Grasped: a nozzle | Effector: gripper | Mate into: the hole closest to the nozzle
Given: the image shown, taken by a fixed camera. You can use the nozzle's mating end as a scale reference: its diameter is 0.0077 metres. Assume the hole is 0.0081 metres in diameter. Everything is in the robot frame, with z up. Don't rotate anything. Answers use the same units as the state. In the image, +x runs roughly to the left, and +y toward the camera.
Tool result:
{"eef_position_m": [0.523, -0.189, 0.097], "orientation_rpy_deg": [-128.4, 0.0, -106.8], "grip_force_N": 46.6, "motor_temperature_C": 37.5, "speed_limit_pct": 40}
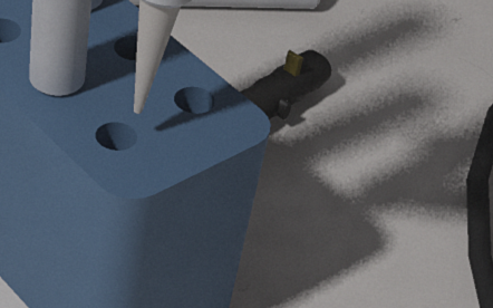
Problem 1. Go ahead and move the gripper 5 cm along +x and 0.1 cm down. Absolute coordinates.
[0.573, -0.189, 0.096]
